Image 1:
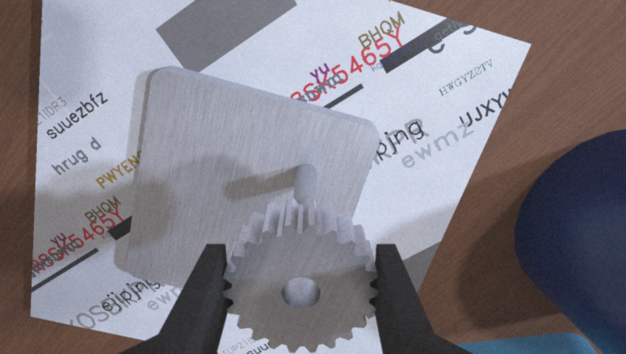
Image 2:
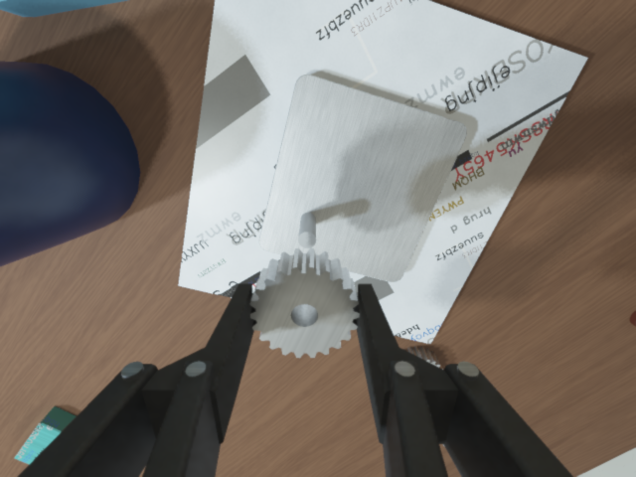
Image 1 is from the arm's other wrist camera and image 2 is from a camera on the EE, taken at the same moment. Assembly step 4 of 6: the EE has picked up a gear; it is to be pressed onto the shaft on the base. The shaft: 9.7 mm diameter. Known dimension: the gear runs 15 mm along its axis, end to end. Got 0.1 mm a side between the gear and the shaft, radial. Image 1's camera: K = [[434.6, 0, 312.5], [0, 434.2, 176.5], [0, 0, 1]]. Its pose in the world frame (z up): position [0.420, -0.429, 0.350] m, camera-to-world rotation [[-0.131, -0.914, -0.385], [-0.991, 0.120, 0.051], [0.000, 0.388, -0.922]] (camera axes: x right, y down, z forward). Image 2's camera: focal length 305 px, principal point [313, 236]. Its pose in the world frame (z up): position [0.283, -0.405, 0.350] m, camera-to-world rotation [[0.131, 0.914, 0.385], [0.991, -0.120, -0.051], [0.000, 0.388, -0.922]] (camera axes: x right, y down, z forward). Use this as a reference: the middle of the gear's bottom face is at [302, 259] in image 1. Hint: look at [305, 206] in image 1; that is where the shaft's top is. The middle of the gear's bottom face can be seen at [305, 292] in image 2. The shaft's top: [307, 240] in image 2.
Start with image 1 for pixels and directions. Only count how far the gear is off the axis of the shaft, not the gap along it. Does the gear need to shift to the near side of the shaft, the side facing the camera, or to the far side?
far

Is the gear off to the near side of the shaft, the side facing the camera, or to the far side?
near

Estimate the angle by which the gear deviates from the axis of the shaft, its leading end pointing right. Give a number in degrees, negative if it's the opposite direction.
0
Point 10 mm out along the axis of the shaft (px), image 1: [304, 218]
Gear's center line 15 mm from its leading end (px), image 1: [301, 292]
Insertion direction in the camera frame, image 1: [0.00, -0.39, 0.92]
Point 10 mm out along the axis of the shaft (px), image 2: [306, 248]
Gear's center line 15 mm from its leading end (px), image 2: [304, 315]
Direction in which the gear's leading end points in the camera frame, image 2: [0.00, -0.39, 0.92]
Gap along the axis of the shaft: 43.0 mm
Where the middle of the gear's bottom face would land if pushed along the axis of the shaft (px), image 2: [307, 247]
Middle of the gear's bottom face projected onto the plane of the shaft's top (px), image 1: [304, 195]
